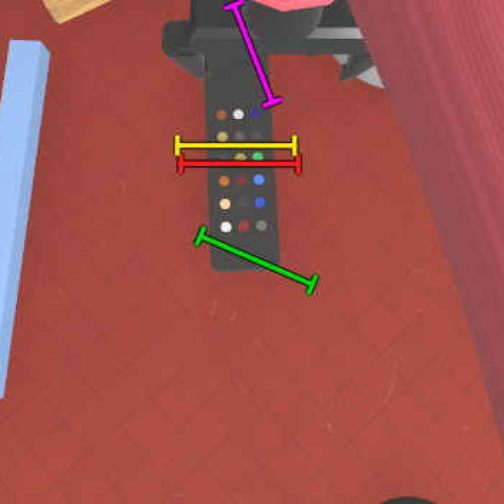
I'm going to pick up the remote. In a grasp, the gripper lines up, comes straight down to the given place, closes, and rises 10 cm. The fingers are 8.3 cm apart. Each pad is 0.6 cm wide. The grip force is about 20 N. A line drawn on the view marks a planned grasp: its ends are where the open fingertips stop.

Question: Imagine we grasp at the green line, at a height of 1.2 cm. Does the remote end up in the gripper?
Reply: No.
